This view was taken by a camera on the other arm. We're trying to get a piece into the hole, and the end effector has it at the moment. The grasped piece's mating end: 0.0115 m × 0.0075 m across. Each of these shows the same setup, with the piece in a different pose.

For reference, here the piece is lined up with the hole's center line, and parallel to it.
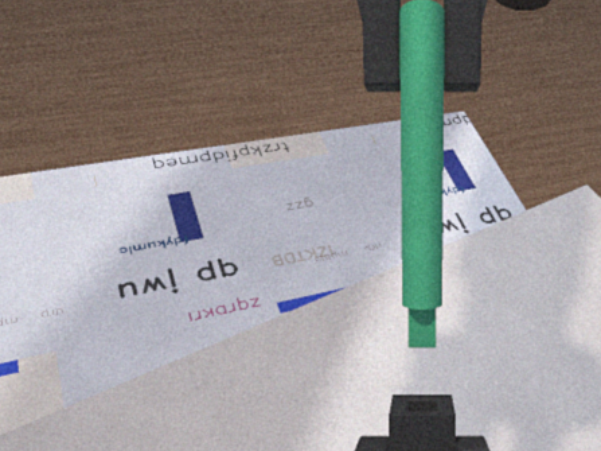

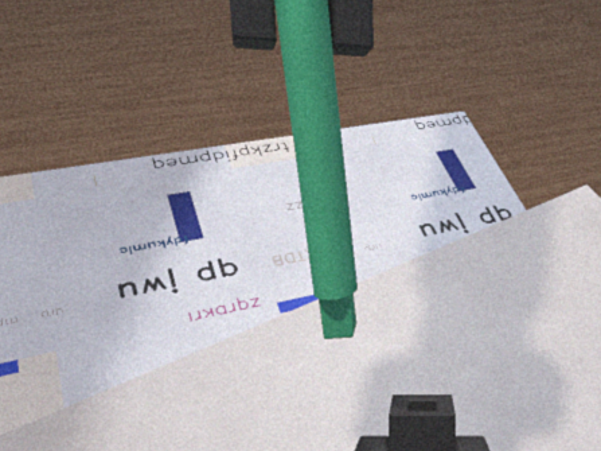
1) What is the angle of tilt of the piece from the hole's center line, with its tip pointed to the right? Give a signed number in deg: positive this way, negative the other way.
4.4
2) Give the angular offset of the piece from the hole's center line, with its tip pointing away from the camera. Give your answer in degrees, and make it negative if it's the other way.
7.2
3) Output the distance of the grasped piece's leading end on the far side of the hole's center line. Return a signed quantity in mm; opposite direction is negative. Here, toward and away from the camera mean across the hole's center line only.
-8.9
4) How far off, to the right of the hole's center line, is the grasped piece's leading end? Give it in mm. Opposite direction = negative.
-21.6
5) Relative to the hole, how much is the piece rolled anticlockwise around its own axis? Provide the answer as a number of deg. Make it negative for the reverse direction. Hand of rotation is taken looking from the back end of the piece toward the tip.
1.0

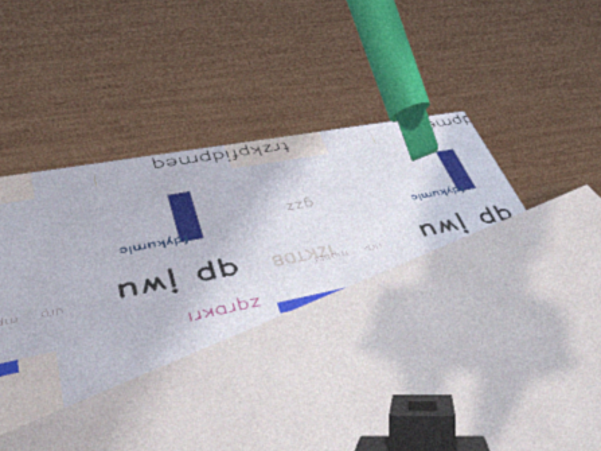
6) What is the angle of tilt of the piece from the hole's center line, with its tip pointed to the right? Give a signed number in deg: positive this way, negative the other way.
20.7
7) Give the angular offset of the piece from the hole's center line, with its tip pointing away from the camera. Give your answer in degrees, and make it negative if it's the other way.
1.6
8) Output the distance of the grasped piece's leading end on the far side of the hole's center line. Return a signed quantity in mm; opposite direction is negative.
1.8
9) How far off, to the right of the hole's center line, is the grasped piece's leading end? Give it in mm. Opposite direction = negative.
0.7
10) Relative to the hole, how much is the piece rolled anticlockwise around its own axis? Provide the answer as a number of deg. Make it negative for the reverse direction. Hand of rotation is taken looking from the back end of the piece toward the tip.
0.0
